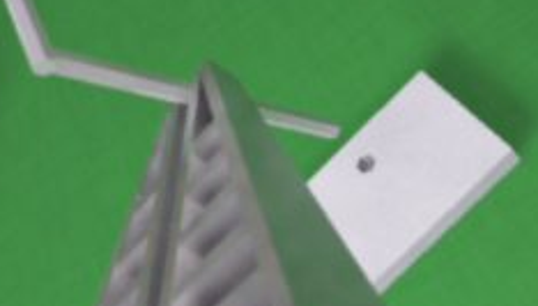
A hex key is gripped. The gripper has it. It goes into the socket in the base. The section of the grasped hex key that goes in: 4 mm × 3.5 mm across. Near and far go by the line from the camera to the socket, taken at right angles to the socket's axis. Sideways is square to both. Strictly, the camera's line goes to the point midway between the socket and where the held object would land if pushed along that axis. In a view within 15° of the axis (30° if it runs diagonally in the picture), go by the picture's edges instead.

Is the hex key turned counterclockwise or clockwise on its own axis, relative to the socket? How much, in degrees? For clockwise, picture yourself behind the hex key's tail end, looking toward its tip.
Unclear from this view: probably between 33° clockwise and 2° counterclockwise. I'd look again from closer, or from another side.
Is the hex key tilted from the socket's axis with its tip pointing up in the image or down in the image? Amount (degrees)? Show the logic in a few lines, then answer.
Tip at (333, 129)
50 mm back along its center line: (166, 88)
If it were straight, that would be at (212, 25)
The difference has a component of 78.4 px down in the image
At about 5.71 px/mm, that's 78.4 / 5.71 = 13.7 mm
Its tail end leans asin(13.7 / 50) = 16° that way, so its tip points up in the image
=> up, 16°
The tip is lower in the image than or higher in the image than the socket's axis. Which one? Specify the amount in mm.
higher, 1.1 mm
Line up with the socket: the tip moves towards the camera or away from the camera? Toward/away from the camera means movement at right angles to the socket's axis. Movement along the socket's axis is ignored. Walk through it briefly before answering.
Tip at (333, 129), socket at (366, 163)
Gap along the axis ≈ 16.6 mm
Pushed straight in, it lands at (363, 155)
Its miss has a component of 7.3 px away from the camera
Scale that way ≈ 3.78 px/mm
Offset = 7.3 / 3.78 = 1.9 mm
=> towards
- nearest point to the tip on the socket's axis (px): (335, 138)
